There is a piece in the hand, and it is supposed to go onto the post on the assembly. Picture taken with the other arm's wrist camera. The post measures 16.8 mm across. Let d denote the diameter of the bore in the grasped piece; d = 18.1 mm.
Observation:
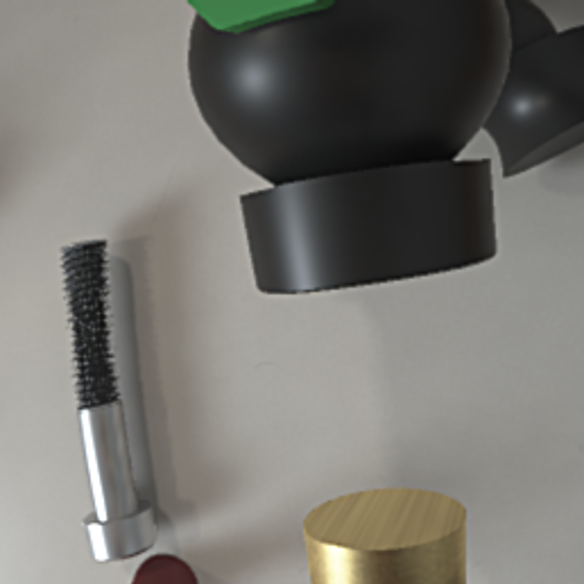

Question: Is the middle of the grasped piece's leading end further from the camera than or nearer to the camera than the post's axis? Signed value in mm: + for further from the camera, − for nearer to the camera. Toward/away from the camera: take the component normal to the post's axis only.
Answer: +1.9
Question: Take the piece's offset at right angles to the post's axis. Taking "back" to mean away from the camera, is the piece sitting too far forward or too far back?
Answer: too far back
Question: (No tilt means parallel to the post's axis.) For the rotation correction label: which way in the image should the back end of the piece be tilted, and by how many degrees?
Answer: Right, 6°
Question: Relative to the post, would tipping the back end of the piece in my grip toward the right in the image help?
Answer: Yes
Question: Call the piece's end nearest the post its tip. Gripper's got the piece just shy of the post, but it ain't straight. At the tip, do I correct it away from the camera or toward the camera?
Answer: Toward
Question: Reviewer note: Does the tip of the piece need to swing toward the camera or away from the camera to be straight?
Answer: The tip needs to swing 8° toward the camera.
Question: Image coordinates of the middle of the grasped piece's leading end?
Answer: [376, 266]
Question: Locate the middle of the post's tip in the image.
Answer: [384, 515]
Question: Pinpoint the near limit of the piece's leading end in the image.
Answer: [379, 284]
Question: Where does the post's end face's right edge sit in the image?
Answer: [465, 510]
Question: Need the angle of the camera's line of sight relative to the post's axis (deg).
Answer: 68°
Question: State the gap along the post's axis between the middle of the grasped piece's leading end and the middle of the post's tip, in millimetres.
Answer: 25.1 mm
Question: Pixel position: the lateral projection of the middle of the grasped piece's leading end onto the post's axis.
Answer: [373, 266]
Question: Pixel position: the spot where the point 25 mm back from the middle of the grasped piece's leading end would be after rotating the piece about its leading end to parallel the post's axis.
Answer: [374, 24]
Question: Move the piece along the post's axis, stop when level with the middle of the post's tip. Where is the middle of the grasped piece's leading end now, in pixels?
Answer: [386, 508]
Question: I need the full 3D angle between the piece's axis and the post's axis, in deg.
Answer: 10°
